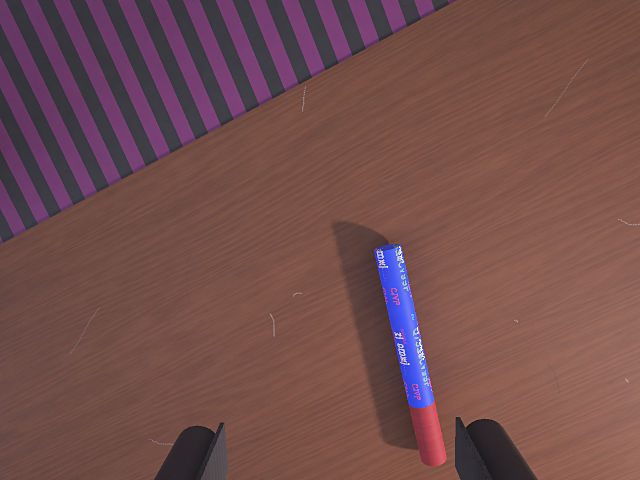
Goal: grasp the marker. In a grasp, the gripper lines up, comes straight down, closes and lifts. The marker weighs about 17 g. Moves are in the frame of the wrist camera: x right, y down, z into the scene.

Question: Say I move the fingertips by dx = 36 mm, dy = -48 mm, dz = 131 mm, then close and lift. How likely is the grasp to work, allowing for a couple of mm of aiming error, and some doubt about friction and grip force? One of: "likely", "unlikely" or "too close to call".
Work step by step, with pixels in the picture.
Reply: Open fingertips: [332, 266] and [449, 263]
Their height above the table: 6 mm
Way in: clear.
The fingers overlap it by 10 mm from their tips.
Width at the pads: 19 mm
Once gripped, the pads press on it head-on.
Weight: about 17 g
Center of mass: [411, 357], 59 mm horizontally from the middle of where it's gripped
The pads can hold that.
Answer: likely
